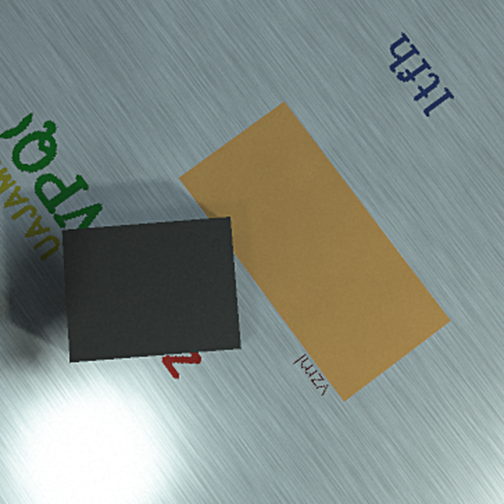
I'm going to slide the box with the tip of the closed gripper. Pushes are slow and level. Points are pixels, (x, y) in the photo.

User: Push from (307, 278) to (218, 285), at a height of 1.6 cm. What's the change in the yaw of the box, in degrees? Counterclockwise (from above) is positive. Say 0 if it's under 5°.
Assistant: 0
